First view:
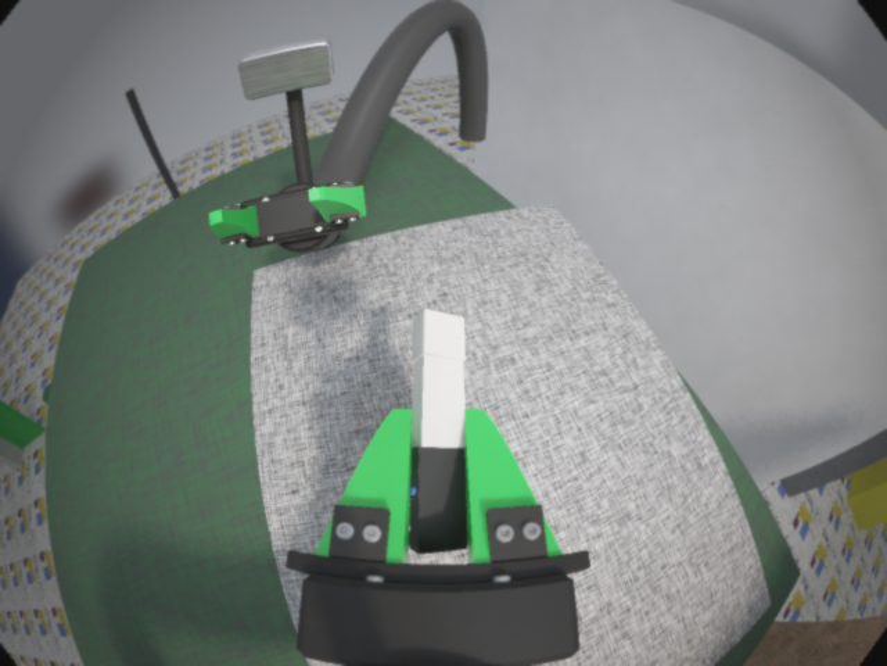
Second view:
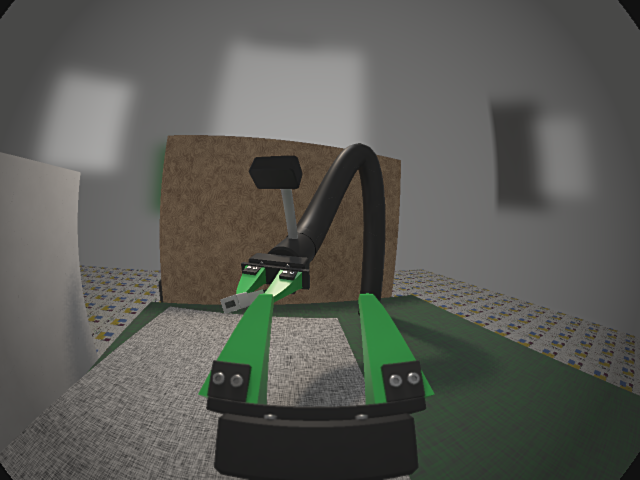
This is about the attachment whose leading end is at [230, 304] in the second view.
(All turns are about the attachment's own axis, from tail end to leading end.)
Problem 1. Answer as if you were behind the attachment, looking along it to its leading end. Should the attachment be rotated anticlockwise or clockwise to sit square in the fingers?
Anticlockwise
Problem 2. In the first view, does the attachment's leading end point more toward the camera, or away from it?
Away
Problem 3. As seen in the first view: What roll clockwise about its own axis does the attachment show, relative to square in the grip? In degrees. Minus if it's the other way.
26
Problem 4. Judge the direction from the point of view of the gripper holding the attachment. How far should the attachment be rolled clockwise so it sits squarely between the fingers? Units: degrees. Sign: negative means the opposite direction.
-26
